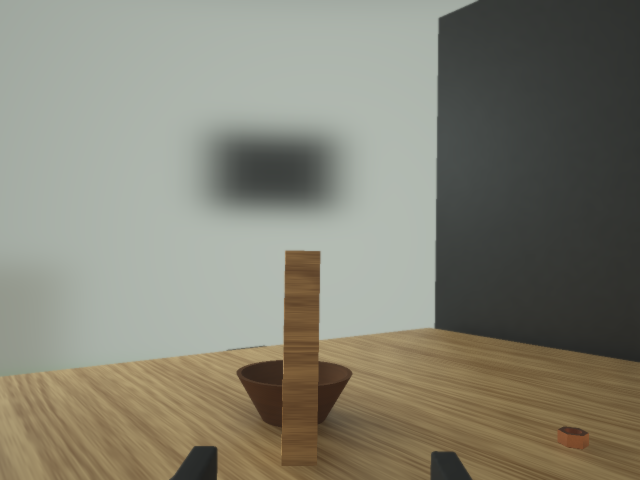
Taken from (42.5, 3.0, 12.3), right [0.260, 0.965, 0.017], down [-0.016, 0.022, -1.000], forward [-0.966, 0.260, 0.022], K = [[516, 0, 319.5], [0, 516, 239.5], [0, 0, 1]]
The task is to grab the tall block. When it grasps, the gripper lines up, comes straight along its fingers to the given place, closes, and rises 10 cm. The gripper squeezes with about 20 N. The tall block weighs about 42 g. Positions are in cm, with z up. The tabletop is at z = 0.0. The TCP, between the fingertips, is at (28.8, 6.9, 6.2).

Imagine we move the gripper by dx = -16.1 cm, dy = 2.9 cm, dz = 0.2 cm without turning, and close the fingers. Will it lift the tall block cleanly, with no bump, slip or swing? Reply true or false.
true

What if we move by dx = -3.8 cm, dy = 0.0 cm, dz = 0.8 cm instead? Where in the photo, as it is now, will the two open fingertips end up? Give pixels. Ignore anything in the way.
(210, 403) and (379, 407)

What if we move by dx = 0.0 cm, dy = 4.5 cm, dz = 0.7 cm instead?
(373, 437) and (570, 441)

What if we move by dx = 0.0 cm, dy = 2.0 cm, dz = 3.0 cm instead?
(292, 361) and (497, 365)

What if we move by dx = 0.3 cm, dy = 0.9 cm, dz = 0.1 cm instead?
(253, 470) and (466, 475)

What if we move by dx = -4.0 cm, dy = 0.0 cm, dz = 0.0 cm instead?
(209, 425) and (376, 429)

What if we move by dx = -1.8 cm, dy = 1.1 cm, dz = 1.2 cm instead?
(249, 409) and (435, 413)

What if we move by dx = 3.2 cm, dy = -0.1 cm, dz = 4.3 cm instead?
(229, 337) and (500, 343)
